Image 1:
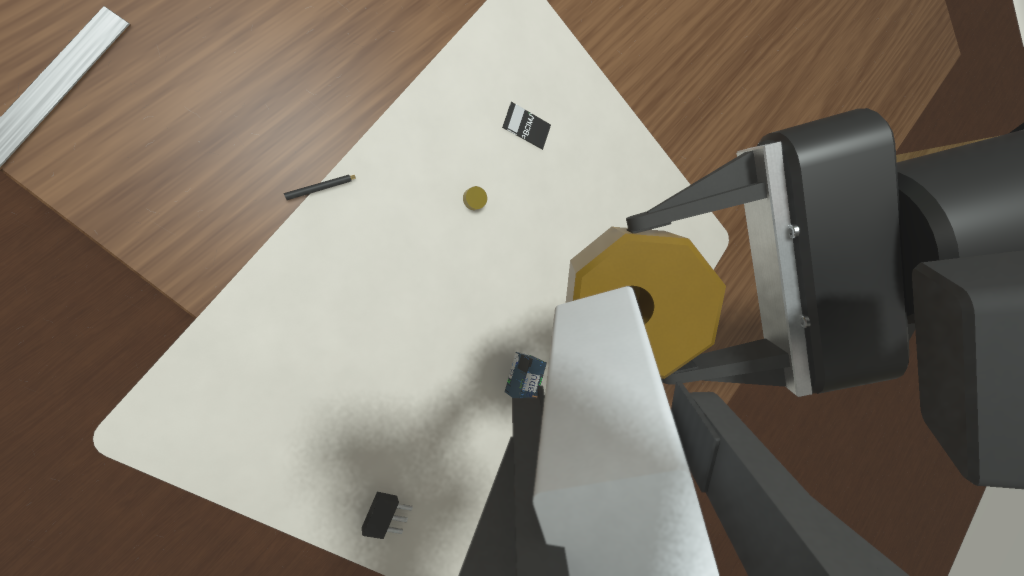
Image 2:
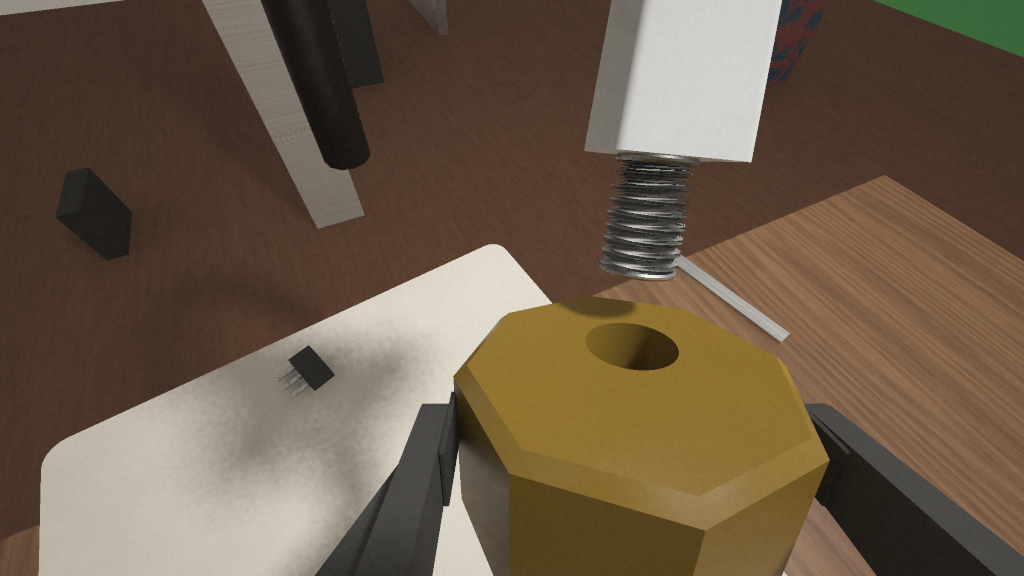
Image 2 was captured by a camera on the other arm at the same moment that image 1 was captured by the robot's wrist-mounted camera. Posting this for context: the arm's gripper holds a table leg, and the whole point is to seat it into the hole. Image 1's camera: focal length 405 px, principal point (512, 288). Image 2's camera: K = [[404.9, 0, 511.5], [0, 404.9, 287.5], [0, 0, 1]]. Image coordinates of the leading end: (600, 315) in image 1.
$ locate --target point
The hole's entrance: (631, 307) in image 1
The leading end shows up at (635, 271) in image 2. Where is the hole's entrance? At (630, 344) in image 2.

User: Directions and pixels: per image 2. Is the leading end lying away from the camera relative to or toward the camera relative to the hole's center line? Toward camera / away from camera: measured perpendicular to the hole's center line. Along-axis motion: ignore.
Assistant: away
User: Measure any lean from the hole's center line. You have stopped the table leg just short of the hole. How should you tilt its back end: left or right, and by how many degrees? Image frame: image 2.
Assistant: Left, 3°
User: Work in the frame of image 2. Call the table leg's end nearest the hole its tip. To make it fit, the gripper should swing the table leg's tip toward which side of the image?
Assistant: Right
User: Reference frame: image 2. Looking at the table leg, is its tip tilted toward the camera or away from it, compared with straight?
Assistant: toward
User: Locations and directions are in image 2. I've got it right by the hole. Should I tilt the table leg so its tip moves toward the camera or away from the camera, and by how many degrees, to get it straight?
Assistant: Tip away from the camera, 7°
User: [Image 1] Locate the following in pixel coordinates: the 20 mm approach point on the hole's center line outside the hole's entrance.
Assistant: (644, 324)
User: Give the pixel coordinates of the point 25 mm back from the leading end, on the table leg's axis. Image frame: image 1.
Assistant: (602, 335)
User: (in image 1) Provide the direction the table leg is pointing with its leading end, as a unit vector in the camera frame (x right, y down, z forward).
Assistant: [0.18, -0.17, 0.97]
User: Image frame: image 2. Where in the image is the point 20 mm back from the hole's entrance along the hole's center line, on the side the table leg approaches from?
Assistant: (644, 242)
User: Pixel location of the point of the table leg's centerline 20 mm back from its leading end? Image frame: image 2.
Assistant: (654, 171)
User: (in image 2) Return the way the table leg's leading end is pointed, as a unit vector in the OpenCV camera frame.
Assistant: [-0.09, 0.95, 0.30]
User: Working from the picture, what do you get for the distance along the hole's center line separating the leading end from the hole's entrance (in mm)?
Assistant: 10 mm
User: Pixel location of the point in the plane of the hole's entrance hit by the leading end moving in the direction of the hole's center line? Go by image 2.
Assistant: (630, 314)
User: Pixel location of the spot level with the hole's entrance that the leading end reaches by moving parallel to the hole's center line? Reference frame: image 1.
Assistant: (596, 307)
